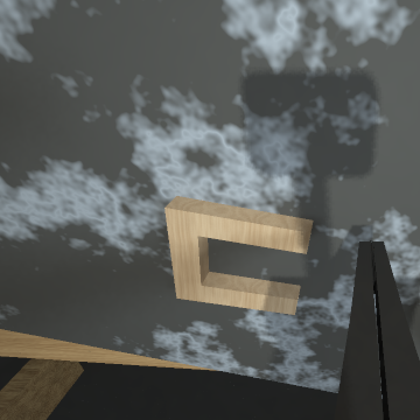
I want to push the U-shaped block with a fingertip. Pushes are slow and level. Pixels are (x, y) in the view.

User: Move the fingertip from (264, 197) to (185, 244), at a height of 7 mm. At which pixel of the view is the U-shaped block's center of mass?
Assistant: (230, 259)

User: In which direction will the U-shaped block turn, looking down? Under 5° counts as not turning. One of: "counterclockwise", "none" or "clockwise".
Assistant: counterclockwise
